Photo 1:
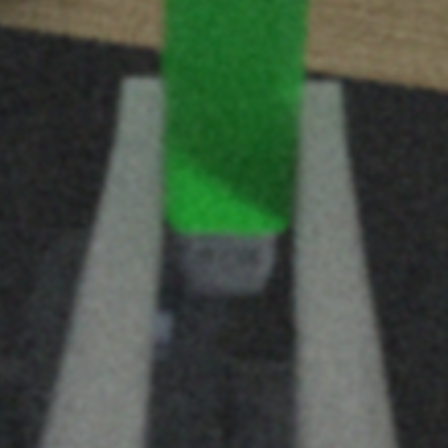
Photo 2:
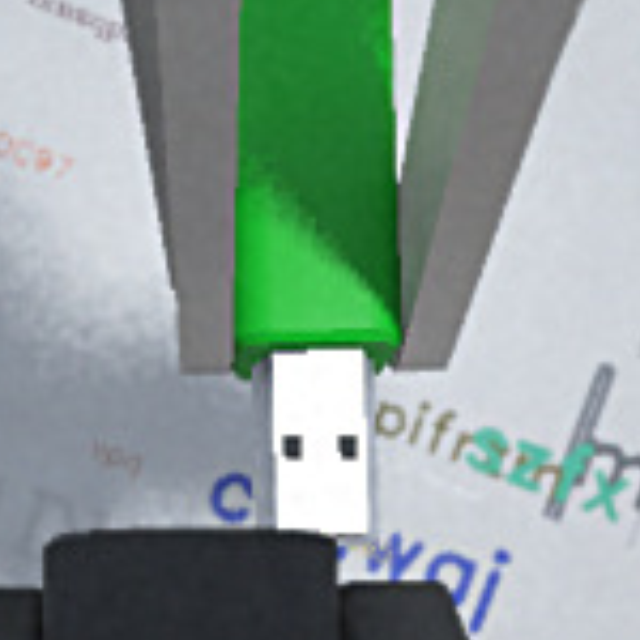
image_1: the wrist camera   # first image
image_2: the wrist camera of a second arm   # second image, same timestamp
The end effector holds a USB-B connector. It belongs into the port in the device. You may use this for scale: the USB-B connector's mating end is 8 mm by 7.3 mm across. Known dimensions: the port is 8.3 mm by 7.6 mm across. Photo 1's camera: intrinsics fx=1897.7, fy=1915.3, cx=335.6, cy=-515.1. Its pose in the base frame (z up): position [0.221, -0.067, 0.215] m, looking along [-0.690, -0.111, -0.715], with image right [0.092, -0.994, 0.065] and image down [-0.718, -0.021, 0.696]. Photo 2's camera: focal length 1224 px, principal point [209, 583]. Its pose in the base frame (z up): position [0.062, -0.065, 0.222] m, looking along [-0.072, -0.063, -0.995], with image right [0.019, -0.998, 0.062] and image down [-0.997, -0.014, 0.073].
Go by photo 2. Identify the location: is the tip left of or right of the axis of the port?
Right
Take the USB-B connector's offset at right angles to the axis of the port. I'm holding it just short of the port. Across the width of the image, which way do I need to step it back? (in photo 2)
To the left.
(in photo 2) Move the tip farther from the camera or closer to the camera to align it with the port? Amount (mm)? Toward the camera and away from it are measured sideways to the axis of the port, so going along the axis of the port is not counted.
6.0 mm closer
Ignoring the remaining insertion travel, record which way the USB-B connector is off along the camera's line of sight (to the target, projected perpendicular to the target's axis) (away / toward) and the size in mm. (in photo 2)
Away, 6.0 mm
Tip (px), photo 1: [227, 255]
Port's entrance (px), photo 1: [131, 320]
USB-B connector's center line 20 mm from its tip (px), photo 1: [231, 112]
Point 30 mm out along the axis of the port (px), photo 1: [127, 98]
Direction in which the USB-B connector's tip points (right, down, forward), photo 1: [-0.05, 0.81, 0.59]
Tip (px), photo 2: [316, 542]
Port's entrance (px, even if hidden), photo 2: [197, 547]
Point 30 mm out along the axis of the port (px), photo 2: [188, 73]
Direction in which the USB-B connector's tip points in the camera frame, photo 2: [0.02, 1.00, -0.07]
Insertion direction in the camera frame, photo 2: [0.02, 1.00, -0.07]
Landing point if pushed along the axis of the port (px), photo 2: [317, 553]
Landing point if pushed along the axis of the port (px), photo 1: [226, 260]
